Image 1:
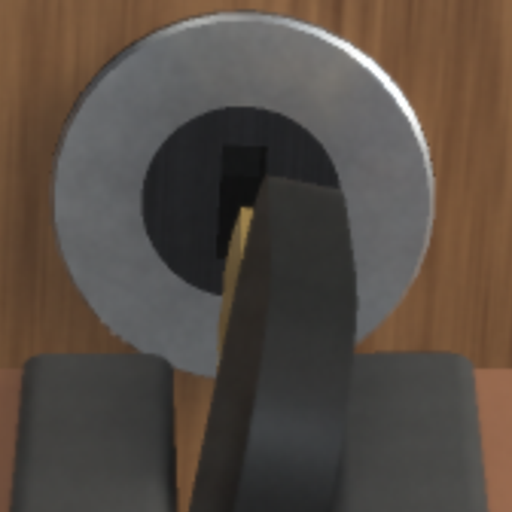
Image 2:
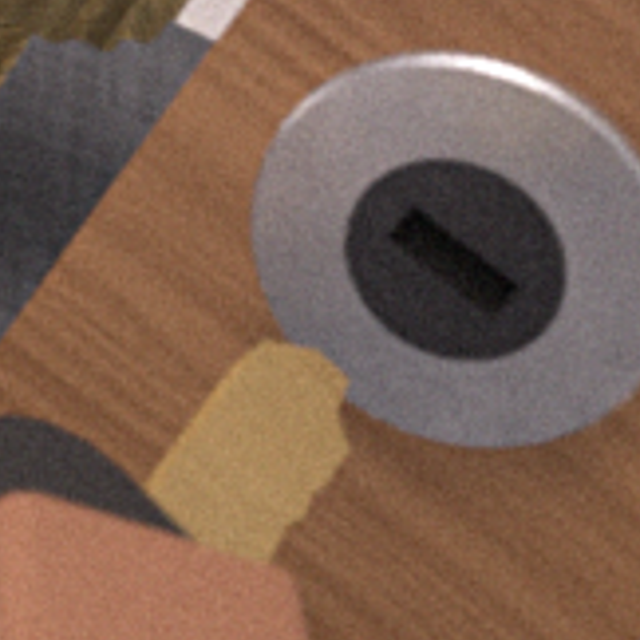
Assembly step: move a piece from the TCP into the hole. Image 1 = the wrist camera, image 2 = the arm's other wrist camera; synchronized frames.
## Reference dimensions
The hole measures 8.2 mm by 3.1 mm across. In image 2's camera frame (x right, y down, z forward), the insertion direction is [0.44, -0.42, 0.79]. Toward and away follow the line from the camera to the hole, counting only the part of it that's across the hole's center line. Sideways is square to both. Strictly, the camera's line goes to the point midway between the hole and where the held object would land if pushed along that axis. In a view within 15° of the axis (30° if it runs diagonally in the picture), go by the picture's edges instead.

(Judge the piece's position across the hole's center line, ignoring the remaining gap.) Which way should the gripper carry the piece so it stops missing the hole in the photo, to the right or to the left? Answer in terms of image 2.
It should carry it to the right.

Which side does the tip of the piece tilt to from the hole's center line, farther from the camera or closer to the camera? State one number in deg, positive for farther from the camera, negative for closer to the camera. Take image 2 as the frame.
0.0

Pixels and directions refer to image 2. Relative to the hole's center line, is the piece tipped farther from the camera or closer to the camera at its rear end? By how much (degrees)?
0.0 deg

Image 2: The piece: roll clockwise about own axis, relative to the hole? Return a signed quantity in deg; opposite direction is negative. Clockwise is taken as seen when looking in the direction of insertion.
+8.1

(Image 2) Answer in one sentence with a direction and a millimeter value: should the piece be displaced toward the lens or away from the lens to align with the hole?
It should be displaced 0.7 mm away from the lens.
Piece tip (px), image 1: (250, 256)
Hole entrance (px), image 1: (241, 203)
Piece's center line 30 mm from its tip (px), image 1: (252, 468)
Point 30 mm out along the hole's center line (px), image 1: (241, 370)
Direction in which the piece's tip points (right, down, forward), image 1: [0.02, -0.20, 0.98]
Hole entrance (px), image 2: (453, 261)
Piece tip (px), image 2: (318, 378)
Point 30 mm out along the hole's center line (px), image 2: (289, 521)
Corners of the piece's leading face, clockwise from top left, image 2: (286, 376), (318, 350), (349, 381), (317, 407)
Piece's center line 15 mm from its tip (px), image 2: (219, 524)
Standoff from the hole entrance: 19.1 mm
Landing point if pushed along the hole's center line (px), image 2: (419, 228)
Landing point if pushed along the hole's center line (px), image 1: (249, 163)
